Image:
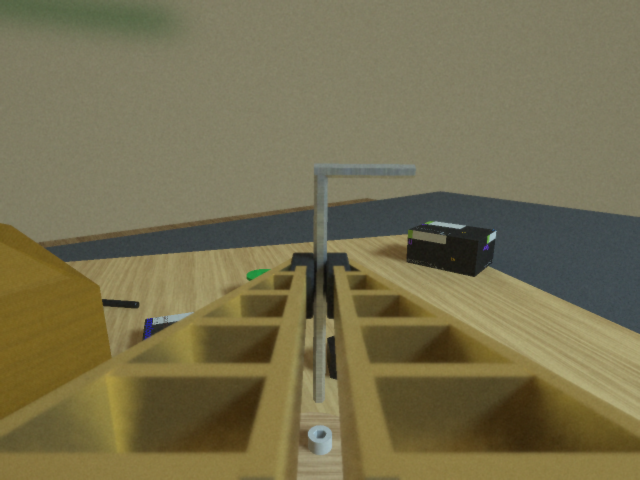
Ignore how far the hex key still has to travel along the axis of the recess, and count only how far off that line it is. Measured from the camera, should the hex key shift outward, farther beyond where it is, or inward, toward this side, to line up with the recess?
Inward

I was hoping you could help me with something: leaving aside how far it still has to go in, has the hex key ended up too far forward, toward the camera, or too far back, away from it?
back

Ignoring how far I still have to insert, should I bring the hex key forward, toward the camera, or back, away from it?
I should bring it forward.
